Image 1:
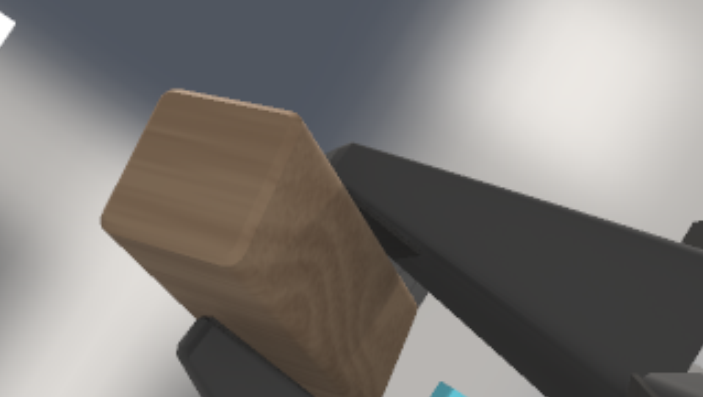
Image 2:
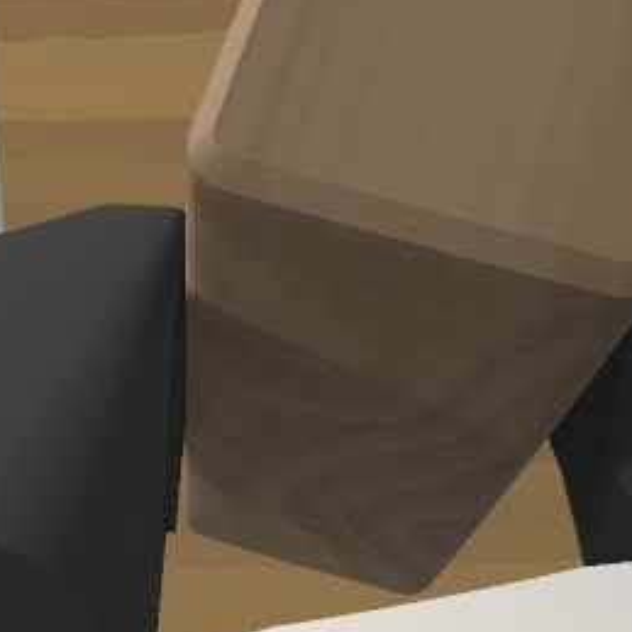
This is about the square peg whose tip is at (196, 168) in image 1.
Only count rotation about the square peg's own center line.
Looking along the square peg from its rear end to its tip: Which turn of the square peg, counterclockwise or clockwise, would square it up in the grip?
Counterclockwise

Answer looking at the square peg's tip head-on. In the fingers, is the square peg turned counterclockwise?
Yes
